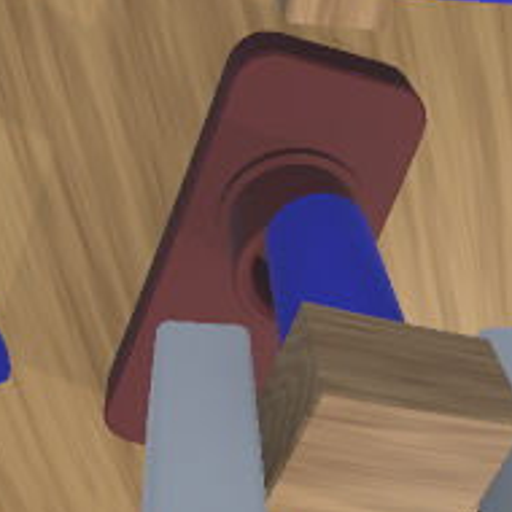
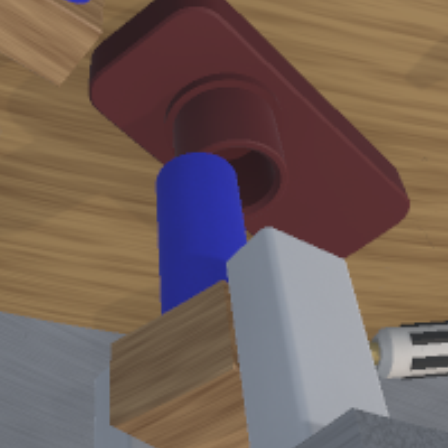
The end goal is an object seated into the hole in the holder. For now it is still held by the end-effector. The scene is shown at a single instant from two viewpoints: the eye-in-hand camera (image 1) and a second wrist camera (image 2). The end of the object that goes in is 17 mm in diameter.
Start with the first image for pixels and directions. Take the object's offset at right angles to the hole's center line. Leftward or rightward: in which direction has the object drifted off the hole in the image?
Rightward
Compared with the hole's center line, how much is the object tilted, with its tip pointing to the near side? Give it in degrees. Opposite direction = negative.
0
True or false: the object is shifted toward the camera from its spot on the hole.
True
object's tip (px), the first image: (317, 239)
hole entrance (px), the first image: (305, 275)
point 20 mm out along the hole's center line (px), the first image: (320, 340)
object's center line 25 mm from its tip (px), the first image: (339, 323)
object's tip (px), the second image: (196, 183)
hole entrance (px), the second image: (233, 183)
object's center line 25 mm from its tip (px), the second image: (205, 269)
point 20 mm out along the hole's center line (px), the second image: (243, 247)
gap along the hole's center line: 5.8 mm
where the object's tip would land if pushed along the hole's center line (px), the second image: (194, 165)
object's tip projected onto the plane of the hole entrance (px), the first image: (313, 223)
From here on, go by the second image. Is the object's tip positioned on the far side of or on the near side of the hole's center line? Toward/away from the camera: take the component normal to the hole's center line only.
near side
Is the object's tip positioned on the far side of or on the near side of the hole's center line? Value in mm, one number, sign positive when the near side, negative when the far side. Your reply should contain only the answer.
6.9
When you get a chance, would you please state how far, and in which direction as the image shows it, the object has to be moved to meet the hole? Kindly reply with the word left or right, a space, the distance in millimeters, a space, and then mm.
right 7.8 mm
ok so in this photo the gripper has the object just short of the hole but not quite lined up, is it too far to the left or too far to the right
too far to the left
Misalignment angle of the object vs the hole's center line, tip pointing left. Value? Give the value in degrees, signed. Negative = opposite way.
0
